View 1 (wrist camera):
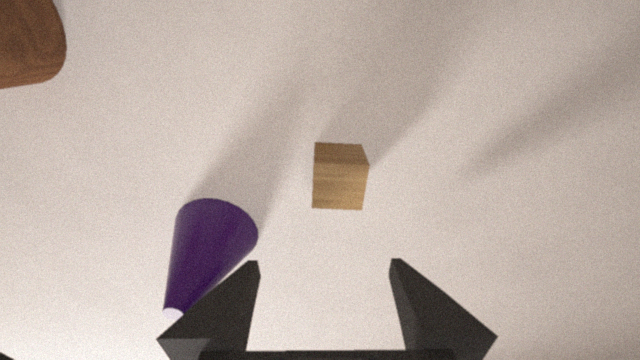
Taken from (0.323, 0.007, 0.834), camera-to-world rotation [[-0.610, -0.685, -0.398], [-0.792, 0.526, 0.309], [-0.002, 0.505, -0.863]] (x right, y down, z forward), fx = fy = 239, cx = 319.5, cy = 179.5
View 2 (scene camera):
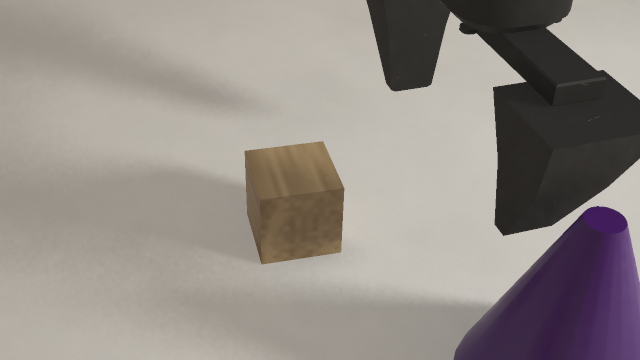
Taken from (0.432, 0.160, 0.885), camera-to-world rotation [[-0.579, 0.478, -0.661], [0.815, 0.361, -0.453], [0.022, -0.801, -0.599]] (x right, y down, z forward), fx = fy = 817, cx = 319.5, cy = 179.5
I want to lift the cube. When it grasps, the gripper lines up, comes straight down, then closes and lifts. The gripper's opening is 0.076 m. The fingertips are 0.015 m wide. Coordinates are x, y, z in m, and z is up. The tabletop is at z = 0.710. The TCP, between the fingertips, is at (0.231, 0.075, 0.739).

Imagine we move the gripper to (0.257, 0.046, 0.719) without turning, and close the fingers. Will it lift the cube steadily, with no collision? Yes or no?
Yes

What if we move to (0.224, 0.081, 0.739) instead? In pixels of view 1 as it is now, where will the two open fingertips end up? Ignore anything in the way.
(261, 278) and (387, 276)

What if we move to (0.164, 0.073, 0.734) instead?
(329, 311) and (436, 310)

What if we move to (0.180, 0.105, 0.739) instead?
(281, 323) and (388, 322)
